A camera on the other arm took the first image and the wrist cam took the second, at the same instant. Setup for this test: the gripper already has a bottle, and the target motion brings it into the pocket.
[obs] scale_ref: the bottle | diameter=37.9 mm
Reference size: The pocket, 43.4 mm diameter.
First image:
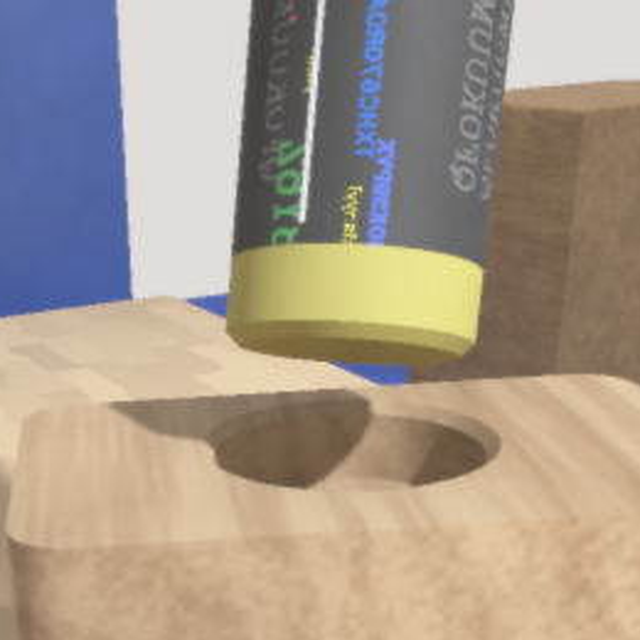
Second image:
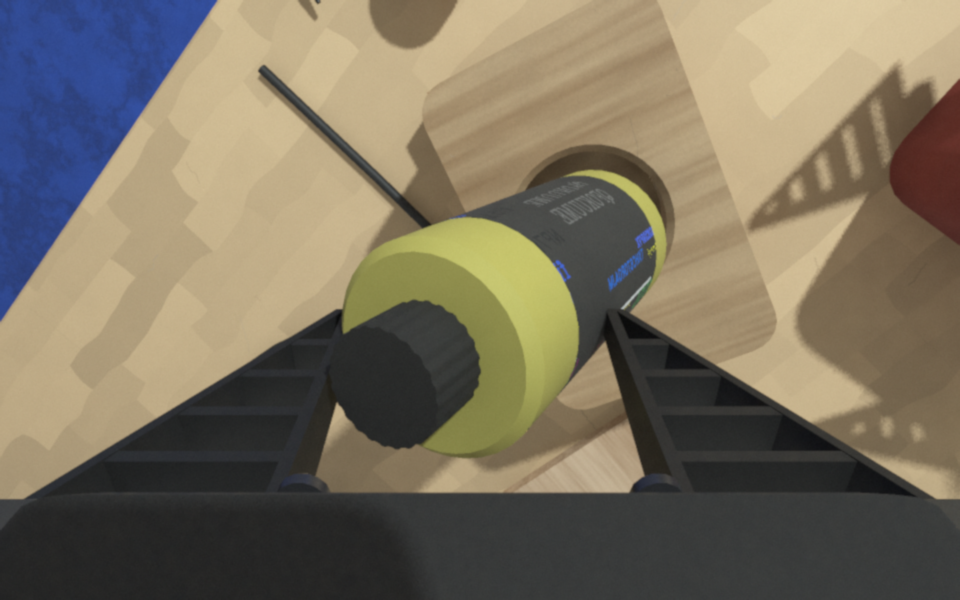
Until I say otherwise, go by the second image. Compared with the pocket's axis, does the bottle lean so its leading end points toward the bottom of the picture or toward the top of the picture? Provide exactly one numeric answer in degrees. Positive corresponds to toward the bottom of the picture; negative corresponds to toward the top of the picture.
-2
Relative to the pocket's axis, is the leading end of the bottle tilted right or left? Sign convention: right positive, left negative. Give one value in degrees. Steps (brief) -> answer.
Leading end at (595, 241)
50 mm back along its center line: (513, 297)
If it were straight, that would be at (605, 300)
The difference has a component of 91.3 px left
At about 5.21 px/mm, that's 91.3 / 5.21 = 17.5 mm
Its back end leans asin(17.5 / 50) = 20° that way, so its leading end points right
=> +20
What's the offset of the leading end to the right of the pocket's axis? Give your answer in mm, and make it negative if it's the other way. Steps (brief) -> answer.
Leading end at (595, 241), pocket at (589, 229)
Gap along the axis ≈ 14.3 mm
Pushed straight in, it lands at (593, 230)
Its miss has a component of 4.0 px right
Scale that way ≈ 3.53 px/mm
Offset = 4.0 / 3.53 = 1.1 mm
=> +1.1
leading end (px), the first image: (347, 351)
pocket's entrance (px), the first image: (348, 440)
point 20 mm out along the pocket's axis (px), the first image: (352, 311)
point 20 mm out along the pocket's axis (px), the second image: (591, 244)
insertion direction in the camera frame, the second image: [0.14, -0.31, 0.94]
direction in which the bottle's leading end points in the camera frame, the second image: [0.48, -0.30, 0.83]
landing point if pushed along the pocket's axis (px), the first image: (344, 442)
